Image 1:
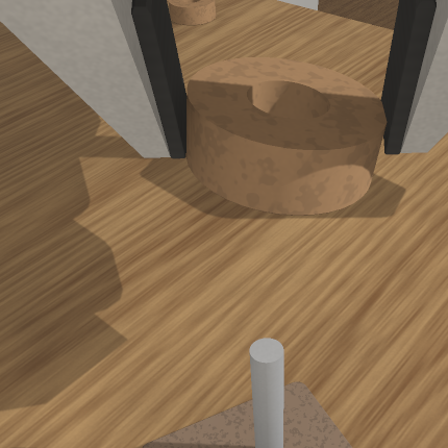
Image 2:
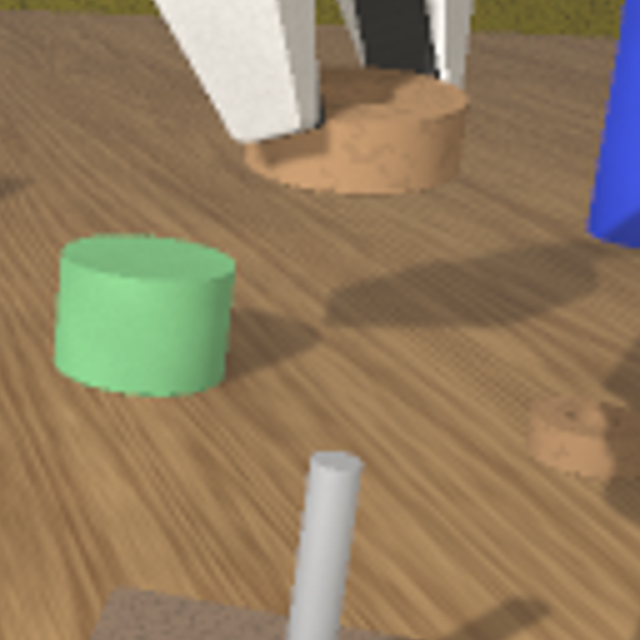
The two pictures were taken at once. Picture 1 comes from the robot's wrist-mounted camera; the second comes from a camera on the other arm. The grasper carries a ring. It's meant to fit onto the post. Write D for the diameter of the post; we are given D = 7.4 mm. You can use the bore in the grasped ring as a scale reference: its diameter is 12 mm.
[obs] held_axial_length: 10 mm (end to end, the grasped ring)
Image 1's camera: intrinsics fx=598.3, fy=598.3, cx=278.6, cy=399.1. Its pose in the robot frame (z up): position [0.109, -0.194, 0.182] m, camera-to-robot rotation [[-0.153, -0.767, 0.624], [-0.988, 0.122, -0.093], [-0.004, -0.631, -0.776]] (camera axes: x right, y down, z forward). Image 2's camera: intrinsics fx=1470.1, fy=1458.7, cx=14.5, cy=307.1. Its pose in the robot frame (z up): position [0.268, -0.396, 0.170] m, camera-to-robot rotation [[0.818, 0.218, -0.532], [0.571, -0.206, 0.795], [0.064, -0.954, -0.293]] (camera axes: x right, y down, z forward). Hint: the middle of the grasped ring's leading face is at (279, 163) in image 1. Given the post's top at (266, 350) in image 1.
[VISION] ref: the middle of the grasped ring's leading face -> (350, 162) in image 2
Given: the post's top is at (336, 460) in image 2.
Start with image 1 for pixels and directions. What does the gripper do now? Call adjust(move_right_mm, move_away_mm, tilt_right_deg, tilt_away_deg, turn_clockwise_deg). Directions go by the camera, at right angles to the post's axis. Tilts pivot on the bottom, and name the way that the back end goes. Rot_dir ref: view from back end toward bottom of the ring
adjust(-3.0, 2.6, -8, -1, 0)
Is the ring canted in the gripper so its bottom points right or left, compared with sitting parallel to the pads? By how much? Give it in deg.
left, 8°
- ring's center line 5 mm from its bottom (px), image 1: (284, 131)
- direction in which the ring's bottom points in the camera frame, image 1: [-0.13, 0.64, 0.76]
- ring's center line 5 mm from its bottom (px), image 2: (353, 126)
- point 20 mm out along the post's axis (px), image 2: (355, 330)
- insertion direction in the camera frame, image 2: [-0.06, 0.95, 0.29]
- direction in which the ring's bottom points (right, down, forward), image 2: [0.01, 0.92, 0.40]
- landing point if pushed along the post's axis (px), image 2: (310, 460)
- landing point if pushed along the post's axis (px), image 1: (280, 358)
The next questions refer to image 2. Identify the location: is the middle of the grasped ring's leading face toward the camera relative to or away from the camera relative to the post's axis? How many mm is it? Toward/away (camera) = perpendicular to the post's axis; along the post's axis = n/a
toward, 1.3 mm
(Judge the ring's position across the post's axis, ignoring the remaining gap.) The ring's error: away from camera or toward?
Toward the camera.
